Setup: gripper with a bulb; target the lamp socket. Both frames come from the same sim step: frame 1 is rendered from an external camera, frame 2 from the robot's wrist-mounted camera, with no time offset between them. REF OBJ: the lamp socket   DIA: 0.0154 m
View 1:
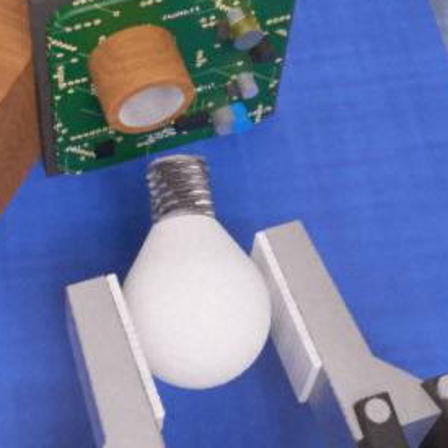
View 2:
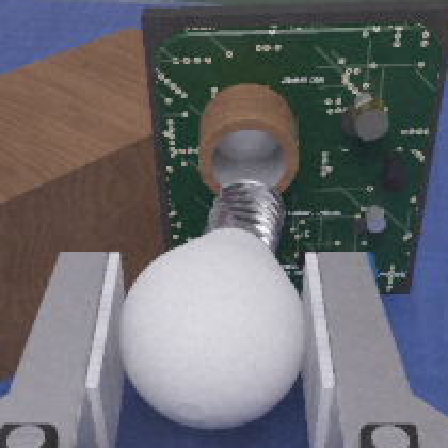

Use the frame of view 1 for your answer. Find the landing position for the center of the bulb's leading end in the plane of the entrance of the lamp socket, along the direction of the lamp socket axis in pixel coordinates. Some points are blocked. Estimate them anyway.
(152, 105)

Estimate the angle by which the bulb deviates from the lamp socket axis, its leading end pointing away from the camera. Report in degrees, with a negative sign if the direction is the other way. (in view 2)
-8

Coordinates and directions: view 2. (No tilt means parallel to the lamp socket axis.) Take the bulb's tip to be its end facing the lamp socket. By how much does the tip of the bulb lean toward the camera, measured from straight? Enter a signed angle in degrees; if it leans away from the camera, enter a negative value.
8°

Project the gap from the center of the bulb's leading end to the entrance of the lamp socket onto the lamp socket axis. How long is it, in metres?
0.0162 m

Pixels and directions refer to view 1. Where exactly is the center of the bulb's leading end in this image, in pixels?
(176, 165)

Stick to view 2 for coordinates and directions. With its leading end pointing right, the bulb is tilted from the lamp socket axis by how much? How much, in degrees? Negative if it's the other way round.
+13

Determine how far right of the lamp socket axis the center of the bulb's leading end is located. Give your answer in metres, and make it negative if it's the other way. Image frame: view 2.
+0.0001

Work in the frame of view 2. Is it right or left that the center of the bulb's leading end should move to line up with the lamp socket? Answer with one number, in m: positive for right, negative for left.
-0.0001

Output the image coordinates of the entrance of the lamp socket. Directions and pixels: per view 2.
(248, 163)

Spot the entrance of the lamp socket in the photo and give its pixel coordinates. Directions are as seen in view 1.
(151, 106)

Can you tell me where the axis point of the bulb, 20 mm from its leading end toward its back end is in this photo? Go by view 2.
(228, 281)

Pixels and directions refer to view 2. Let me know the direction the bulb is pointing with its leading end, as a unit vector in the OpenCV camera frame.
[0.21, -0.76, 0.61]

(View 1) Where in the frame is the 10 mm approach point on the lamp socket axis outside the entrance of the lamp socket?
(166, 143)

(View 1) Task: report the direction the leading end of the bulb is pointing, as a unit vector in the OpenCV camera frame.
[-0.10, -0.89, 0.45]

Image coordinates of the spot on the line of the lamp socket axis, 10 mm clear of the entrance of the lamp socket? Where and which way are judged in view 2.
(249, 190)

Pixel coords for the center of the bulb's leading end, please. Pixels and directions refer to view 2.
(250, 205)

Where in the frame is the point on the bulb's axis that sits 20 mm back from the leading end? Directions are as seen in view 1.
(187, 253)

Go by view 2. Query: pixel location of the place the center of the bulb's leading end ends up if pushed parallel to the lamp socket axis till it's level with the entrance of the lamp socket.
(248, 161)

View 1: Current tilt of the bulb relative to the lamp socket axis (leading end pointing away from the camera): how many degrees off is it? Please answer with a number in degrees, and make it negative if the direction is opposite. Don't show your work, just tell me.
-5

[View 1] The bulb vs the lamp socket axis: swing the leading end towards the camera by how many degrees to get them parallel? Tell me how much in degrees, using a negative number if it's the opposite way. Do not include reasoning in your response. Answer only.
-5
